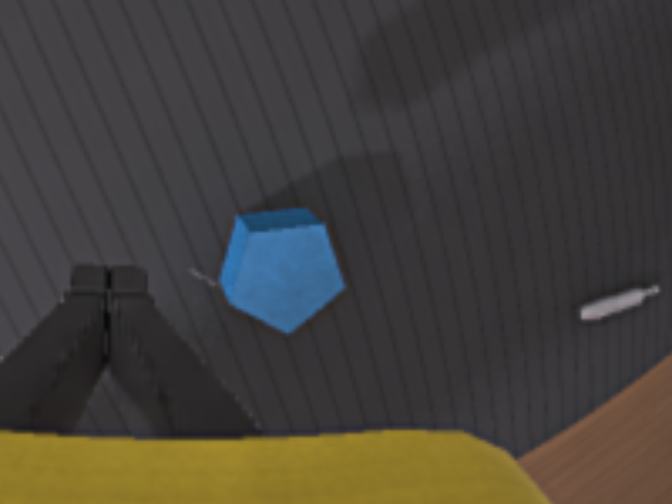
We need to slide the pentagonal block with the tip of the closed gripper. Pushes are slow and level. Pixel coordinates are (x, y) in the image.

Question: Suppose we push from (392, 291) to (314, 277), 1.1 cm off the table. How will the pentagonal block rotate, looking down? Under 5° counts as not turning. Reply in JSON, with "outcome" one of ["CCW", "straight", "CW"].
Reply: {"outcome": "straight"}
